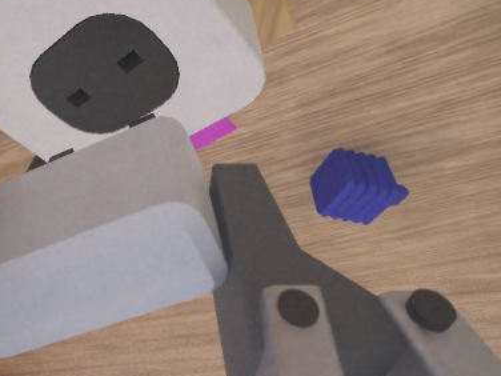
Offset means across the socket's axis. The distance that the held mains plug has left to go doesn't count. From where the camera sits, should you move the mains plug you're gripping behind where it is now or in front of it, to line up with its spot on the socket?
Behind

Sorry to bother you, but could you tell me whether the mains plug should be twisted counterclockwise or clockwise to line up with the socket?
Counterclockwise

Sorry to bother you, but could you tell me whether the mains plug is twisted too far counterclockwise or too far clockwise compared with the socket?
Clockwise

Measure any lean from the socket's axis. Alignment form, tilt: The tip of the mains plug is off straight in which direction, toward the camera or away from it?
The tip is off straight by 17.5° away from the camera.

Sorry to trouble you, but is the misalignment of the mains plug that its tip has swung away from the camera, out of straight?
Yes

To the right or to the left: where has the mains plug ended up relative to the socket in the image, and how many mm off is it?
To the right, 3.6 mm

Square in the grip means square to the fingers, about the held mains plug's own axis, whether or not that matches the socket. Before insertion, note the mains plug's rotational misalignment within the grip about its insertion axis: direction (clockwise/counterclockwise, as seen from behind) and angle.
Counterclockwise, 25.5°

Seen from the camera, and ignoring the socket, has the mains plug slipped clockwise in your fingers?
No
